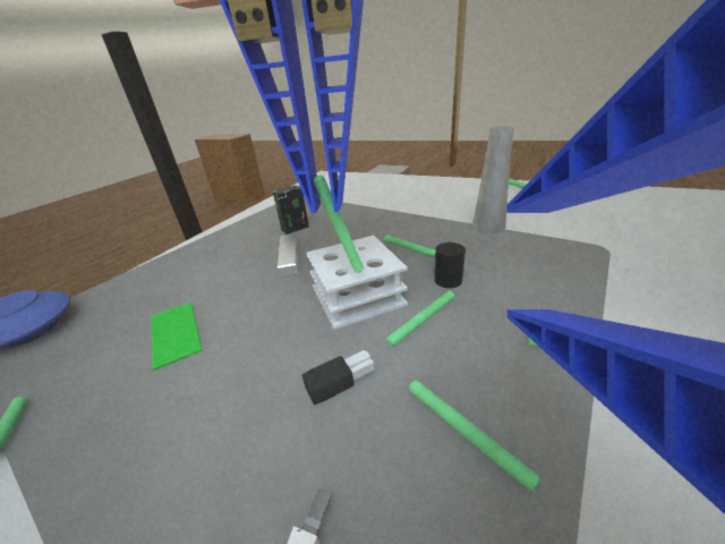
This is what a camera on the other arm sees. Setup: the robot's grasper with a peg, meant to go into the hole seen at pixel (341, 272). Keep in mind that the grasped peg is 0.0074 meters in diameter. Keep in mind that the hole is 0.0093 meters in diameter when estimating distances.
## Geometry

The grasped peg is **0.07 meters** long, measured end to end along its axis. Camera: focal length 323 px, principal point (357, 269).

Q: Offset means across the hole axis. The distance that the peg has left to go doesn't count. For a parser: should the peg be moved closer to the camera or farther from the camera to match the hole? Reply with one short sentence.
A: It should be moved farther from the camera.
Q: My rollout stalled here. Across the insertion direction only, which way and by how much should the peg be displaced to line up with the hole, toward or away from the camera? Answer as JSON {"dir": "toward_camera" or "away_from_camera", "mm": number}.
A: {"dir": "away_from_camera", "mm": 4.7}
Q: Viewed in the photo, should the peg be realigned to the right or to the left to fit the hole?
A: Left
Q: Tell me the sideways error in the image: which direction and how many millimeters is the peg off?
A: Right, 12.9 mm
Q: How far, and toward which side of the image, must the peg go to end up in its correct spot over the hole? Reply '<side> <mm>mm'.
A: left 12.9mm
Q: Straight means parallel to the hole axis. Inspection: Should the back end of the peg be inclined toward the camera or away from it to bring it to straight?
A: The back end should be inclined 5.7° toward the camera.
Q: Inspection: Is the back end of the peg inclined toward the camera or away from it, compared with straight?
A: The back end is inclined 5.7° away from the camera.
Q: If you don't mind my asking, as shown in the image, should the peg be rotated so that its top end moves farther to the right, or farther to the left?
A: Its top end should move 16.3° farther to the right.
